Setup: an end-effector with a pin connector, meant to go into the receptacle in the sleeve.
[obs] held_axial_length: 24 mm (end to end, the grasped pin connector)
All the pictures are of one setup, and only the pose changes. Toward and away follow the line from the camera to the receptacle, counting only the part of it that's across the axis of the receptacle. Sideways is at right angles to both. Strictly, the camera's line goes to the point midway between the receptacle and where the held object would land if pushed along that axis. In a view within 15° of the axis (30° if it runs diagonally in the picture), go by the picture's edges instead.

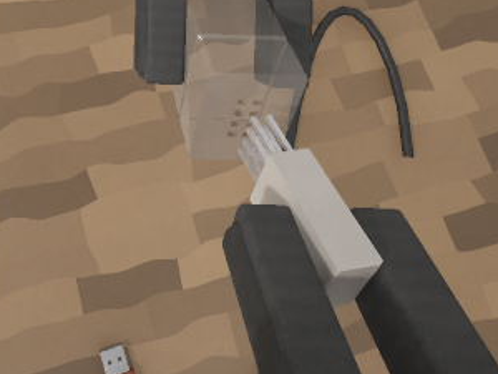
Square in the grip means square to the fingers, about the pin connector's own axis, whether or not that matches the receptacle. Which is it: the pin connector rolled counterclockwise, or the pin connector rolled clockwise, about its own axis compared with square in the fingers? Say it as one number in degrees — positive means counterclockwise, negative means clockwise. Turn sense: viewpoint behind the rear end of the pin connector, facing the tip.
-0.3
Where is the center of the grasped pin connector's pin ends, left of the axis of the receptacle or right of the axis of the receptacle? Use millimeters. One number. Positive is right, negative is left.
1
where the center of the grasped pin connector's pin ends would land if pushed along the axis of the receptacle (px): (246, 113)

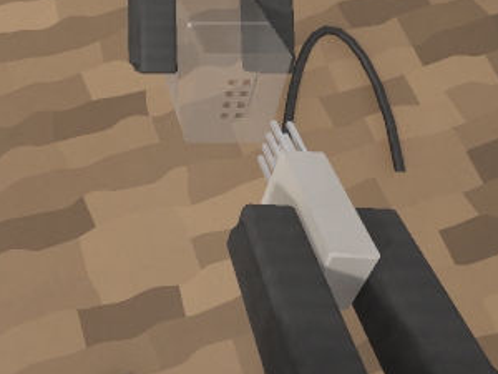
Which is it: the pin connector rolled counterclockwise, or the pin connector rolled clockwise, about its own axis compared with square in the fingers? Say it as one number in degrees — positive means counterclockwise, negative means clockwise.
-2.9
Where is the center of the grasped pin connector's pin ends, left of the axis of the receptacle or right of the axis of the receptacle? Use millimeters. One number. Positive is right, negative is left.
3
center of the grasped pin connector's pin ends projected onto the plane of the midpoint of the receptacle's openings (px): (253, 99)

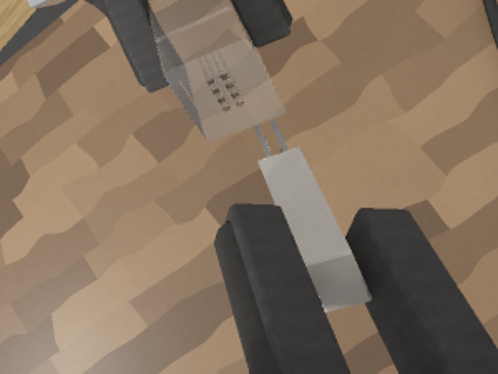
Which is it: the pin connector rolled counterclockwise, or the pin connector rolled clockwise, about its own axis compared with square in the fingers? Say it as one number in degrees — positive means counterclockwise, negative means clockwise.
30.4
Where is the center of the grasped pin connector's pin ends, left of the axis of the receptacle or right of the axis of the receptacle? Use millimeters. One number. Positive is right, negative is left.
4
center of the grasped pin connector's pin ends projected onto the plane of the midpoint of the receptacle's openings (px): (251, 90)

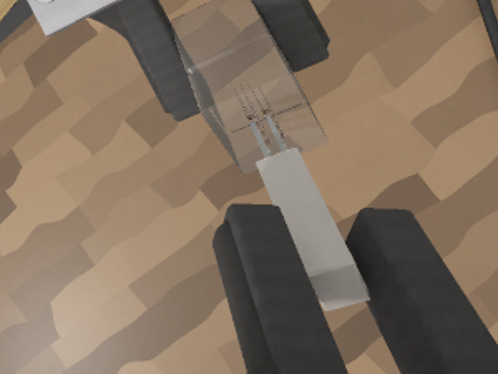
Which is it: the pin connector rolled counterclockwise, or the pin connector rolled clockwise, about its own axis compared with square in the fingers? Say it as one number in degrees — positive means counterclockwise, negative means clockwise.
31.5
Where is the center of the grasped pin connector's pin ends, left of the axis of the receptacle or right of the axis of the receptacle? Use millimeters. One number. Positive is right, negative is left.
0
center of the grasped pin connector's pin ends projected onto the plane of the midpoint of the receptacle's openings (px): (259, 117)

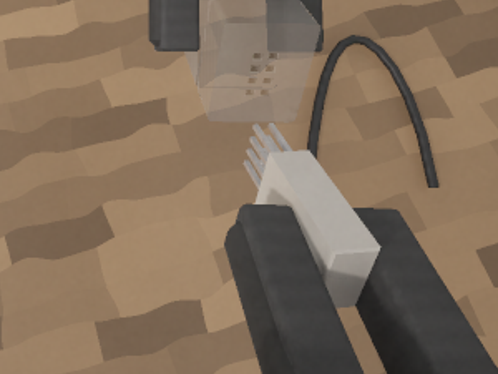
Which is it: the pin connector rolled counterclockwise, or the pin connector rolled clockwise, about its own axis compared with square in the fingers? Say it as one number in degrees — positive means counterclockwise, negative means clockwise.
0.1
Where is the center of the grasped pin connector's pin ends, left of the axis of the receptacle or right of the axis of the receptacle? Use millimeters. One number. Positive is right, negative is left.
-5
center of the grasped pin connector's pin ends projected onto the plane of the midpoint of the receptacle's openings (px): (241, 107)

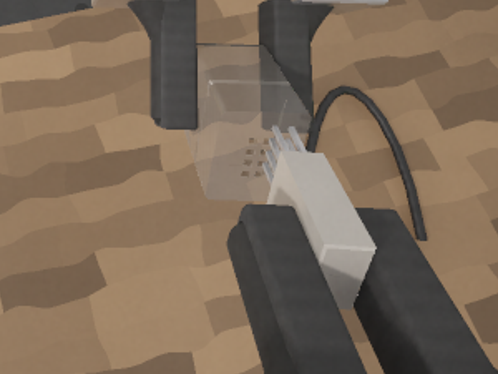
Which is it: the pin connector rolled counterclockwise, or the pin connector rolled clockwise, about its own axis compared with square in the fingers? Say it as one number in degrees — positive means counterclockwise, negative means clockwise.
0.0
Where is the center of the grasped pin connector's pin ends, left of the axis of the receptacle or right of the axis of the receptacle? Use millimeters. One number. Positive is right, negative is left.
4
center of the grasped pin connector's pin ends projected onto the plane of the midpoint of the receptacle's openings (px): (262, 118)

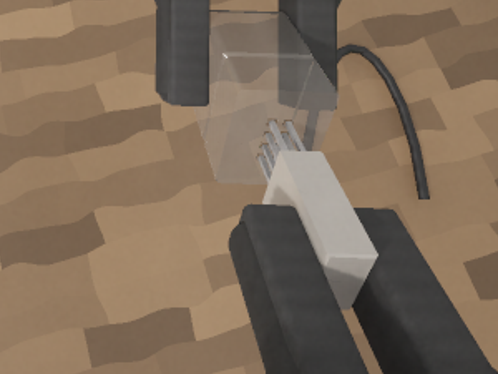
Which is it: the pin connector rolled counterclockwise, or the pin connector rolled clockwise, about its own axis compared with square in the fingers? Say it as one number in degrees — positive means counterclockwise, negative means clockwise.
-0.1
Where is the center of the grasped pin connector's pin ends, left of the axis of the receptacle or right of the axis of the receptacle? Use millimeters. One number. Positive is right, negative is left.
0
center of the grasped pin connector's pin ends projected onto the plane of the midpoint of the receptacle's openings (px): (273, 139)
